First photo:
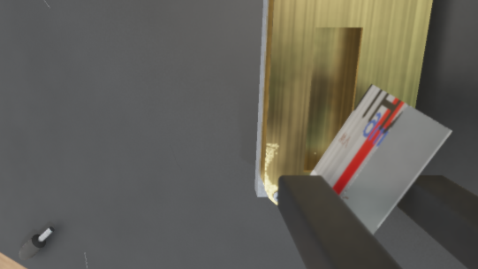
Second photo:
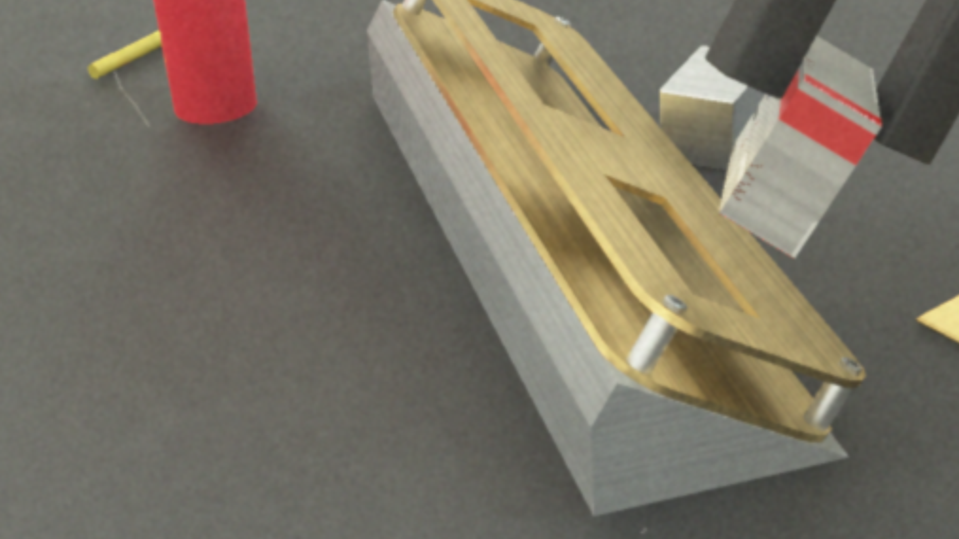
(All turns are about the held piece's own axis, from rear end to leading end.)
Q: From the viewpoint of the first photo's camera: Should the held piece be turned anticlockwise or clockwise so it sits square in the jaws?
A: anticlockwise
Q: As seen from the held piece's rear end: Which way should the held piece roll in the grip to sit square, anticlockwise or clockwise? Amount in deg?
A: 28.4 degrees anticlockwise
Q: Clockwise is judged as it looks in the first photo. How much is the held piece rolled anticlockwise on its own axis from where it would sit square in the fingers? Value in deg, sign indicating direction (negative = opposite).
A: -28.4
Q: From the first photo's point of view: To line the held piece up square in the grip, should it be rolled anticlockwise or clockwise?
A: anticlockwise
